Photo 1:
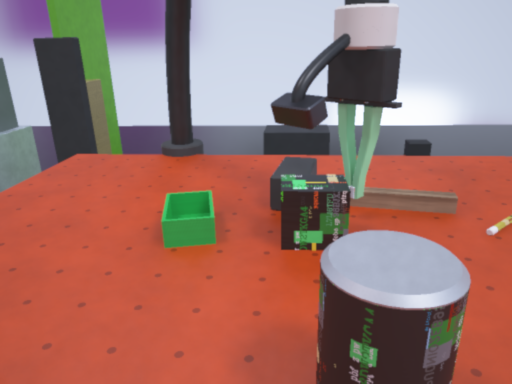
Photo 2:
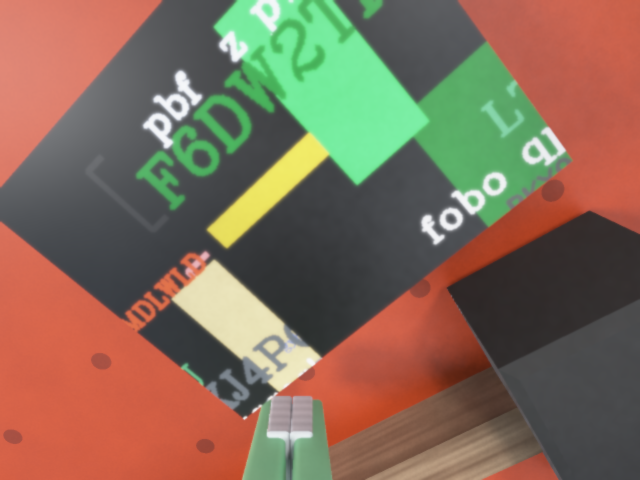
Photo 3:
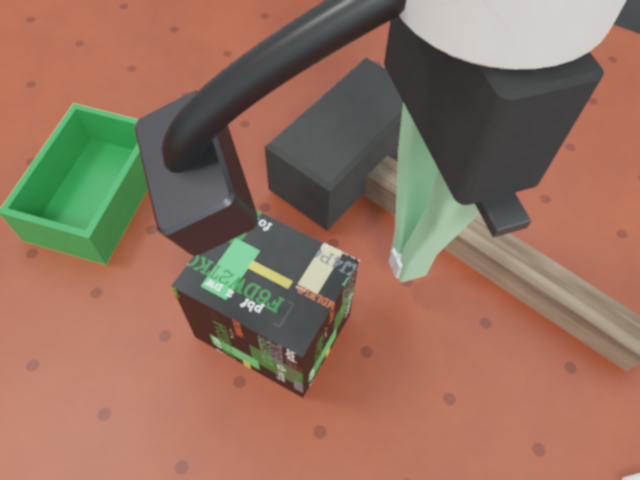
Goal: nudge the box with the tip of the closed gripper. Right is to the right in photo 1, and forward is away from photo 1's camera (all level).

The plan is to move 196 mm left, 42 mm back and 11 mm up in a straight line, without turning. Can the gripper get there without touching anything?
No
